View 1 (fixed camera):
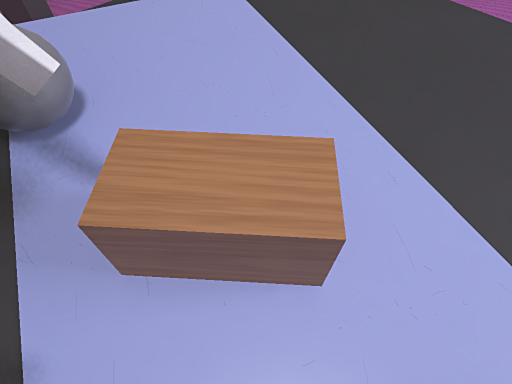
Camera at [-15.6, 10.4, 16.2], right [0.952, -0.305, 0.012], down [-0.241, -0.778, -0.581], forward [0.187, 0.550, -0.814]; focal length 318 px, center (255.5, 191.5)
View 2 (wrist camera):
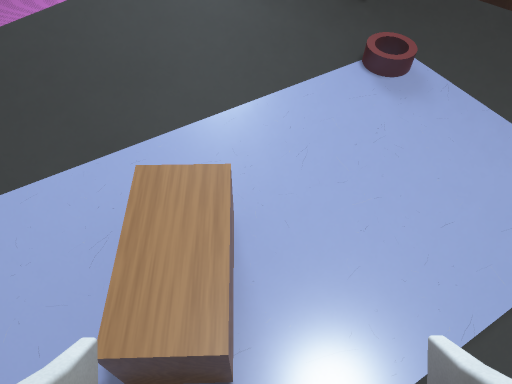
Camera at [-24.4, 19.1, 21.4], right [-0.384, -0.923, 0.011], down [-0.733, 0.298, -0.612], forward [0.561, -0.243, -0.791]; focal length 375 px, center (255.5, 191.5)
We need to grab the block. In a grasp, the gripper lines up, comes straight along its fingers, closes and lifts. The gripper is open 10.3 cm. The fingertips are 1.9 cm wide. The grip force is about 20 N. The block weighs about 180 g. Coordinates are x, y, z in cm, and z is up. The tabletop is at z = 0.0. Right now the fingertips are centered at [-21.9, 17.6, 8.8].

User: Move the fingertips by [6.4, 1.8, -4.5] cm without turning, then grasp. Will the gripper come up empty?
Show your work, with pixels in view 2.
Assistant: Open fingertips: [69, 275] and [280, 274]
Their height above the table: 4.3 cm
Way in: clear.
The fingers overlap it by 2.0 cm from their tips.
Width at the pads: 5.4 cm
Once gripped, the pads press on it head-on.
Weight: about 180 g
Center of mass: [181, 268]
The pads can hold that.
Answer: No
